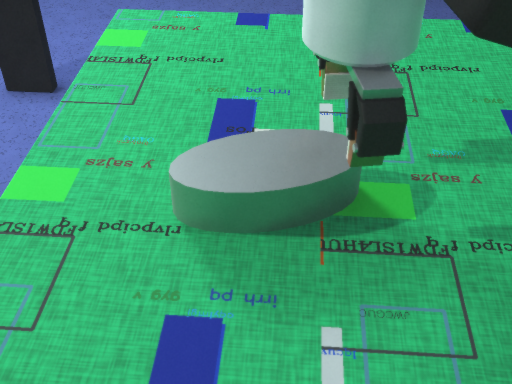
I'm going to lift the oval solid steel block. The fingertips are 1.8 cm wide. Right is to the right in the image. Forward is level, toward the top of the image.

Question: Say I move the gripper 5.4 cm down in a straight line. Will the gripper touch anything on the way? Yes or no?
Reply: Yes
